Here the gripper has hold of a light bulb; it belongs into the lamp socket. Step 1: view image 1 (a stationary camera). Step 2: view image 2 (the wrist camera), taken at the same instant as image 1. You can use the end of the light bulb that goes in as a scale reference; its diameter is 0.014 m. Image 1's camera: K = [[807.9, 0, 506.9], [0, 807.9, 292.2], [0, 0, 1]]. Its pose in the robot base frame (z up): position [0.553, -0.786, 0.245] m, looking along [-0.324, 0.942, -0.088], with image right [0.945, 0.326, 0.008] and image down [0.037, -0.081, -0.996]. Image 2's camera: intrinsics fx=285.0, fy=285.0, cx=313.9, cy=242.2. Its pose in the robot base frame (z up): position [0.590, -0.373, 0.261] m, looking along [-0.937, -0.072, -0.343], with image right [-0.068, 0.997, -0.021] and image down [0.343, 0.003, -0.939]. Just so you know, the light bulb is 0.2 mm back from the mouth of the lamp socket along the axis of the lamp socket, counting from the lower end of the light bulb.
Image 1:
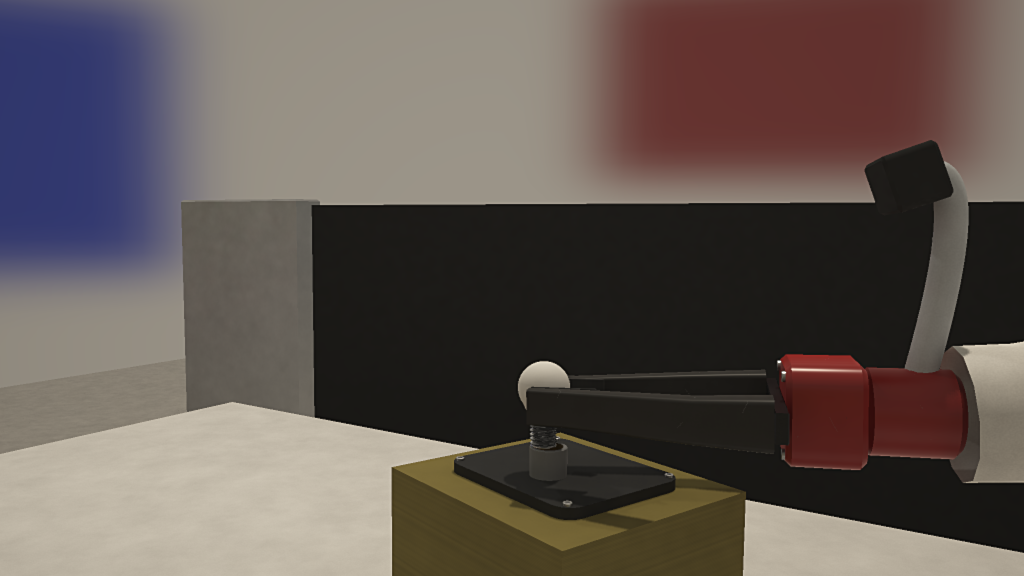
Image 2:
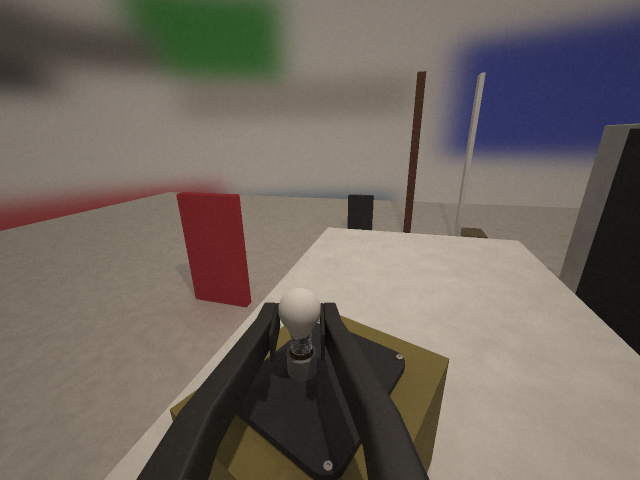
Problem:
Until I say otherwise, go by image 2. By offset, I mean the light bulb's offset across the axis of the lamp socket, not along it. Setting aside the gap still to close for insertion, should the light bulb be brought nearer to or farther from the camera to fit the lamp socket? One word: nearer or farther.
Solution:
nearer

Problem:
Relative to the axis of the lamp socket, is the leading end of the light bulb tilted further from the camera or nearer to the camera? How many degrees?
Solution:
0°

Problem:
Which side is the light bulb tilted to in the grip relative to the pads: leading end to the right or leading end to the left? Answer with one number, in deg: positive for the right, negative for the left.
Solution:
1
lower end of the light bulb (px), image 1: [543, 445]
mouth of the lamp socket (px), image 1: [548, 446]
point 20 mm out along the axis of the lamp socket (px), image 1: [549, 407]
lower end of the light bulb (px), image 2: [301, 348]
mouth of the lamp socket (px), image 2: [301, 351]
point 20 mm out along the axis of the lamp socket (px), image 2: [300, 326]
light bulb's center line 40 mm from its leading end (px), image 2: [299, 295]
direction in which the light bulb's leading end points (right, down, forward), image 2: [0.02, 0.94, 0.34]
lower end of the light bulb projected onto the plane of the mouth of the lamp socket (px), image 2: [301, 349]
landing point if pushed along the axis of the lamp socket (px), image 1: [543, 445]

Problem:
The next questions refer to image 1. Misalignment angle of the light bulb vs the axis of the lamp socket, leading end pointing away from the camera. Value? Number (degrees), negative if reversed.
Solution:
0
